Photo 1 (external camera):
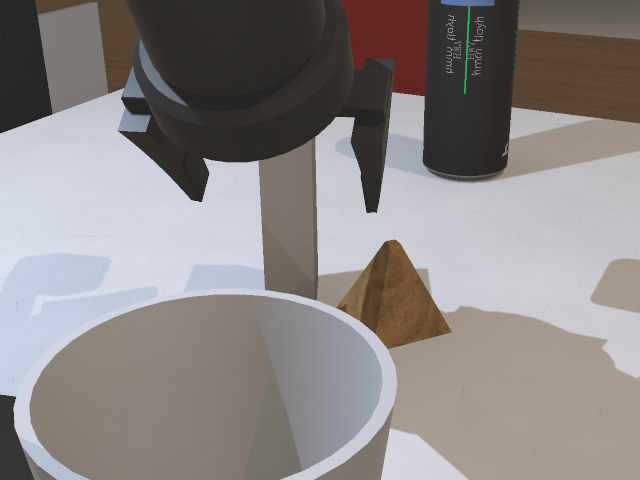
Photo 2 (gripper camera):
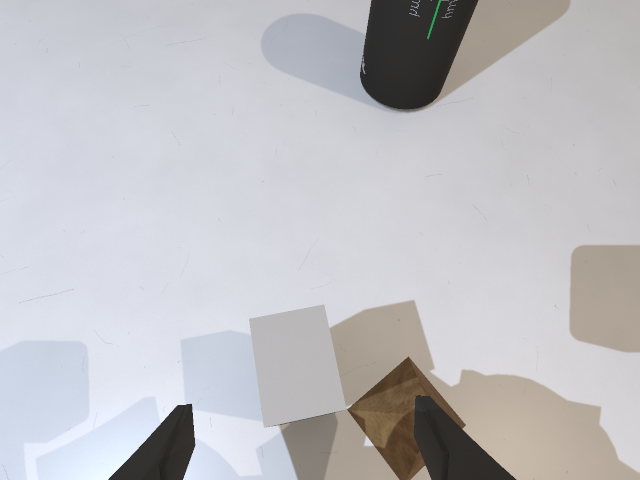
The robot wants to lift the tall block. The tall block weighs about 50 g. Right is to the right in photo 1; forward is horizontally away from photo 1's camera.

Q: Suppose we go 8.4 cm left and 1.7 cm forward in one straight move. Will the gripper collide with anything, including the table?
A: Yes
